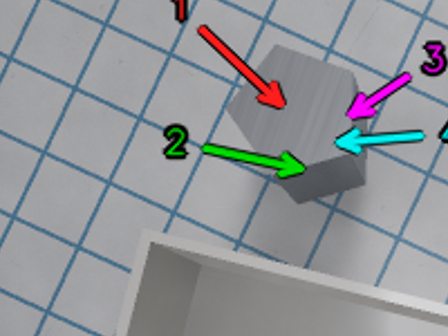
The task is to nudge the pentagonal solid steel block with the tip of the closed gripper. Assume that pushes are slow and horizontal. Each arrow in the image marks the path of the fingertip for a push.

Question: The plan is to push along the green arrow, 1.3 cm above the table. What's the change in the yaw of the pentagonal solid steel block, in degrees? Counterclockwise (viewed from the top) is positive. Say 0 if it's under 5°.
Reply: 22
